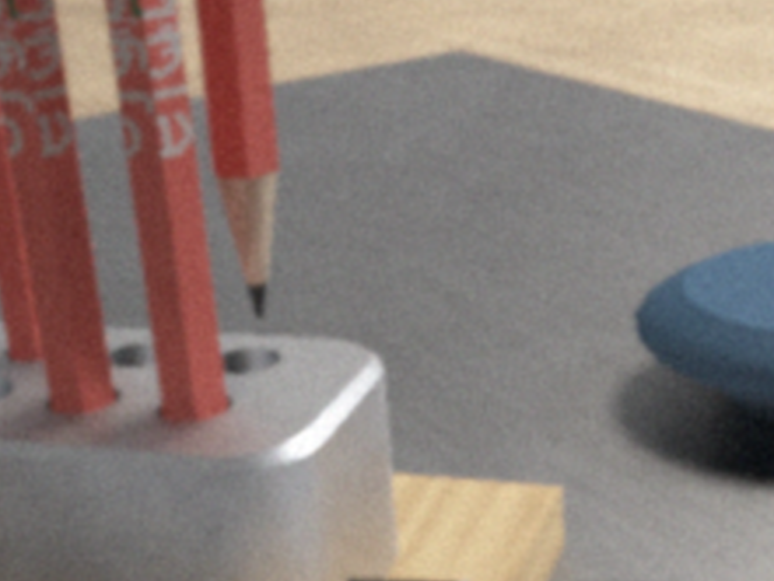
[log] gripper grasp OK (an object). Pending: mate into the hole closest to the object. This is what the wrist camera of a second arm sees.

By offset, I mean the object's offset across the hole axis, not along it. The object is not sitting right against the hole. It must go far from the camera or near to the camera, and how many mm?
Far from the camera, by 2.7 mm.
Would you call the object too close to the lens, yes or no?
Yes
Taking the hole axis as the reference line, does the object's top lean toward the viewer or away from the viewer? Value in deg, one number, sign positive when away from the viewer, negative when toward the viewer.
-2
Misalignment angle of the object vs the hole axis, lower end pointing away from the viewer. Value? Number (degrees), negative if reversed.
2
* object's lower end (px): x=260, y=316
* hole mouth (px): x=245, y=360
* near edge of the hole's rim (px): x=246, y=373
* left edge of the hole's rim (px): x=209, y=364
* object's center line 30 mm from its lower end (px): x=236, y=73
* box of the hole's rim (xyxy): [209, 347, 281, 374]
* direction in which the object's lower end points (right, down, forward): [0.06, 0.91, 0.41]
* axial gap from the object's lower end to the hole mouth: 6.5 mm
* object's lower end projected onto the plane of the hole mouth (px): x=265, y=365
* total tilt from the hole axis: 3°
